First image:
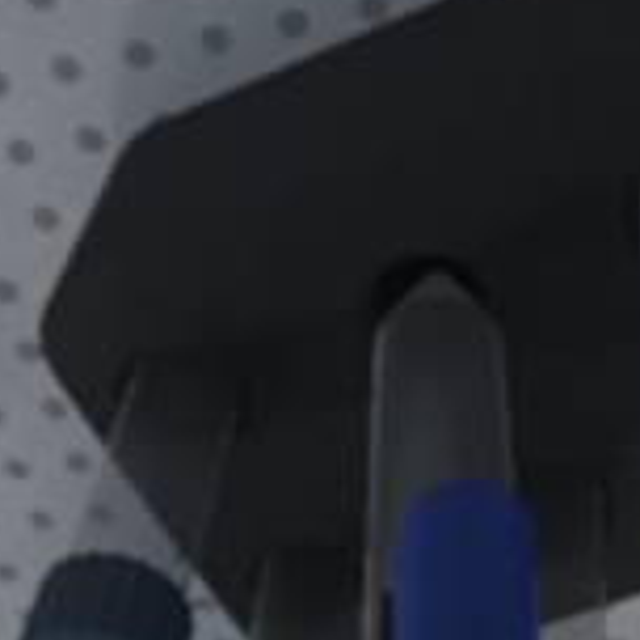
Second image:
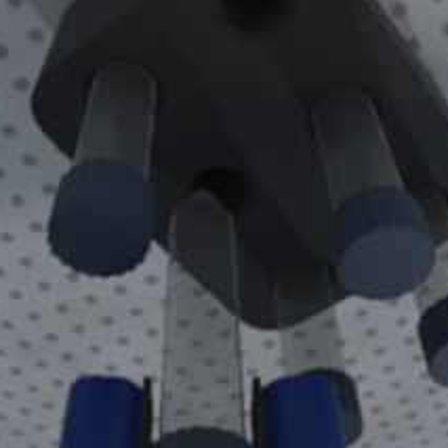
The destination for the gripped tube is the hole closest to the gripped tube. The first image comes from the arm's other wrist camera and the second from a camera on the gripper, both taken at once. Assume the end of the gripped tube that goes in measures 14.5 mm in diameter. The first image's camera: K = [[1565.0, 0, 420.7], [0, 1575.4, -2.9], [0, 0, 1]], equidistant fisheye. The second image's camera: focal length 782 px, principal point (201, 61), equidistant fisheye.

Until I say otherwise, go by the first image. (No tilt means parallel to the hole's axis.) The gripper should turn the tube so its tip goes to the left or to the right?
So the tip goes to the right.
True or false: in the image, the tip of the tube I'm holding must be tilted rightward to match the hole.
True
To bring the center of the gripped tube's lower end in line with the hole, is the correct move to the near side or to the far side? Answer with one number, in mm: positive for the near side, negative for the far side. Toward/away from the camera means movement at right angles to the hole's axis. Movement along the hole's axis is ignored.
-4.3
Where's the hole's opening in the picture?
(429, 312)
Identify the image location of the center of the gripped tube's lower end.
(437, 285)
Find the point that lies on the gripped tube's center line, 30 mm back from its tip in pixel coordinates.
(440, 439)
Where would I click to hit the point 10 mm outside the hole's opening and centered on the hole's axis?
(424, 359)
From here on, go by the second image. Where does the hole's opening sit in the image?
(220, 195)
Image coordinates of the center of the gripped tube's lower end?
(202, 195)
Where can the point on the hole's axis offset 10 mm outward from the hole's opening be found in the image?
(220, 220)
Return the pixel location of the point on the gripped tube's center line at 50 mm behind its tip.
(202, 334)
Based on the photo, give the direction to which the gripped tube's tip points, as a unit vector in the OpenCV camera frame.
[0.00, -0.39, 0.92]
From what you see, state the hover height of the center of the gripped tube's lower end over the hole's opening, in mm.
0.3 mm
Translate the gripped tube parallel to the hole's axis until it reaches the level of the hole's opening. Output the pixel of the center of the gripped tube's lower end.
(202, 194)
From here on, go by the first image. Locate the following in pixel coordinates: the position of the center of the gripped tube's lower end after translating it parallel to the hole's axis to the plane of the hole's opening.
(437, 284)
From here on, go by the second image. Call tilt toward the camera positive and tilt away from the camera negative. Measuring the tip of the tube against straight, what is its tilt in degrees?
-4°
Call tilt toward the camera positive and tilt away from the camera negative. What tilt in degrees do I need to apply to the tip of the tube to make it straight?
+4°
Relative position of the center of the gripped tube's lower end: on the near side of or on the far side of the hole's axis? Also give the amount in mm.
near side, 0.3 mm
